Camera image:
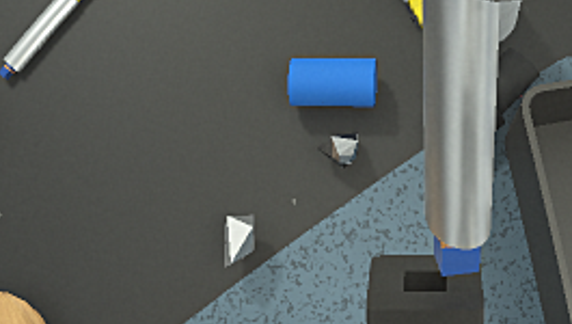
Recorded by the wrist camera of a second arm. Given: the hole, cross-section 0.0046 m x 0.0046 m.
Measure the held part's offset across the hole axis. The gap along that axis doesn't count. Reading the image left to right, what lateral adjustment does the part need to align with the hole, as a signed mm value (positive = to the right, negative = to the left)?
-3 mm
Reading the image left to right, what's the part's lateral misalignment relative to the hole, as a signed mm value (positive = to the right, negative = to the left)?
+3 mm
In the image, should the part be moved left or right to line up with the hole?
Left
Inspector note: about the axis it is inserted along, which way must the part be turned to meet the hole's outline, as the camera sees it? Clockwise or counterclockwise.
clockwise
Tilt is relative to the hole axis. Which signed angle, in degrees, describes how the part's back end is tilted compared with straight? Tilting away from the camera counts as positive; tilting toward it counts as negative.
-8°
